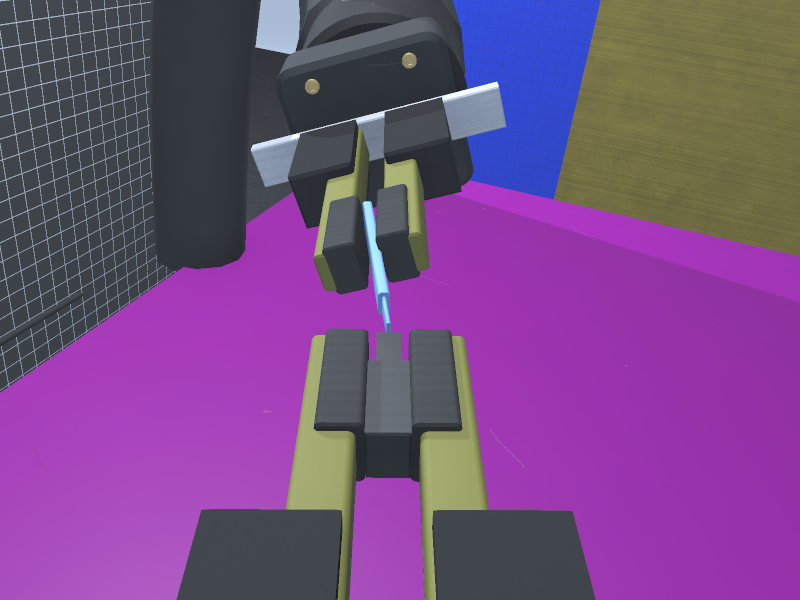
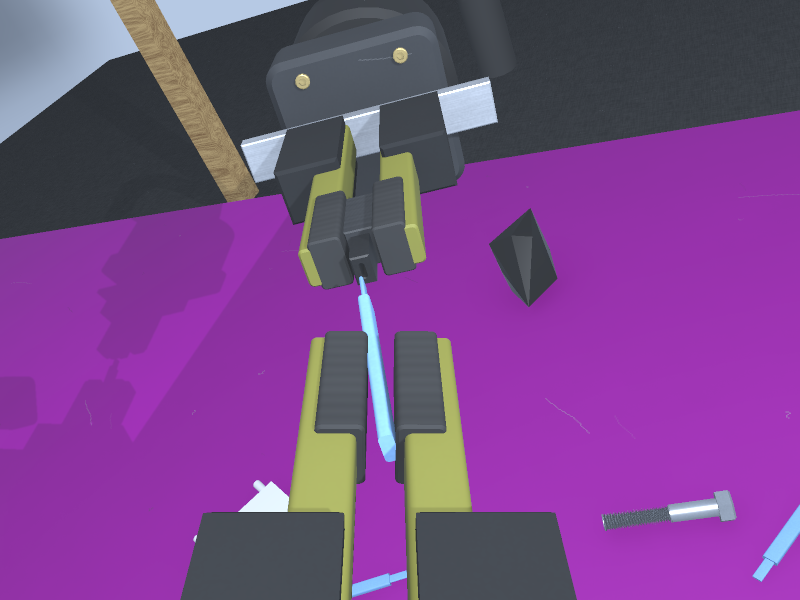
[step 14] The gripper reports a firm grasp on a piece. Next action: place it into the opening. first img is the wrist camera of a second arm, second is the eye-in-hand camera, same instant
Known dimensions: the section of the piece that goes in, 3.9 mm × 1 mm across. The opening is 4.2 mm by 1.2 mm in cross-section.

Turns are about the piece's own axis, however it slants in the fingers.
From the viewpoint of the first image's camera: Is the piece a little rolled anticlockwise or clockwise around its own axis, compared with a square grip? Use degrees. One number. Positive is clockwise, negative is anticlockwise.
16
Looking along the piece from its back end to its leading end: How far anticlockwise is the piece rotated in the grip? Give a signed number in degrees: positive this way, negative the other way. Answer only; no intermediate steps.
16
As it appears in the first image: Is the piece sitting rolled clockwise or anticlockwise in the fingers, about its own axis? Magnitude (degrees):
16 deg clockwise
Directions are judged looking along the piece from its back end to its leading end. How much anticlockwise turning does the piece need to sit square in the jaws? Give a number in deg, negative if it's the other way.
-16
